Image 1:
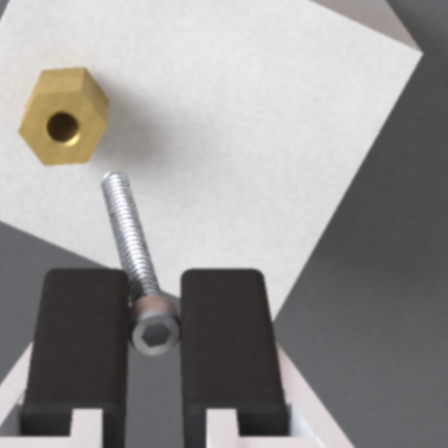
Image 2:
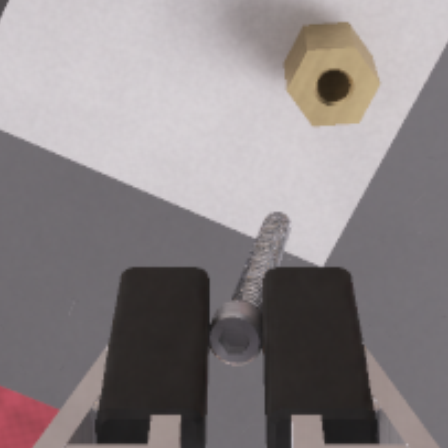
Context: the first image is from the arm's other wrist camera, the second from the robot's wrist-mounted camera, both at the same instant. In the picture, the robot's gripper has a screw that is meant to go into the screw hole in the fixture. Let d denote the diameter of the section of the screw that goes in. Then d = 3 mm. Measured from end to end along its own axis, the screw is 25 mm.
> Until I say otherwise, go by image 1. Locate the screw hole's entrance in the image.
(62, 128)
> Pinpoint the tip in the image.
(114, 181)
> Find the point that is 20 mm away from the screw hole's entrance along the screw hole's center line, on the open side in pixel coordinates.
(48, 197)
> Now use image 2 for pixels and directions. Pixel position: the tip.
(277, 224)
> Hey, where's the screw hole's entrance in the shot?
(333, 87)
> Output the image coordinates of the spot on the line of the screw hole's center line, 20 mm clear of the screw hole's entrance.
(348, 160)
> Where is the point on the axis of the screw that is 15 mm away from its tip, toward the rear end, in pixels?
(254, 287)
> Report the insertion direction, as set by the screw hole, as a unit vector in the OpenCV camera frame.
[0.00, -0.28, 0.96]
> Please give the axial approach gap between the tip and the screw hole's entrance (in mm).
26 mm
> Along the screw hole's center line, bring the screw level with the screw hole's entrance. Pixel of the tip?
(270, 121)
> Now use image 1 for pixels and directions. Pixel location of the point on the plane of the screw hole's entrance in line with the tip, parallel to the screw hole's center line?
(121, 95)
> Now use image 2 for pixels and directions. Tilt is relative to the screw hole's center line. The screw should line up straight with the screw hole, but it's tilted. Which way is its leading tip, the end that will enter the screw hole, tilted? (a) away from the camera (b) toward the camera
a
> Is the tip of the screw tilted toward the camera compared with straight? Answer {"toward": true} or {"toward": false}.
{"toward": false}
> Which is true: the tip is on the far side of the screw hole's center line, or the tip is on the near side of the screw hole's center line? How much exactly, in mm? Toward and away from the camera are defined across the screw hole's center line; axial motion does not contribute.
Far side, 3 mm
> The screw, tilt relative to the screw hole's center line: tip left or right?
Right
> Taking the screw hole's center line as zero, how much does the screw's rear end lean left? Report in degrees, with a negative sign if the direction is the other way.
+9
